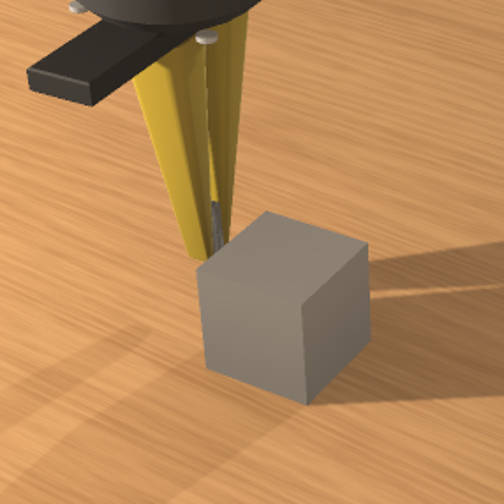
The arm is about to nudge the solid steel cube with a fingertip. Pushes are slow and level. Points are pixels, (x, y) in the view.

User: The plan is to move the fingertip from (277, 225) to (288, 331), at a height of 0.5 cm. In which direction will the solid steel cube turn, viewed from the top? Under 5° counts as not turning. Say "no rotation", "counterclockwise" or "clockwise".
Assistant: counterclockwise
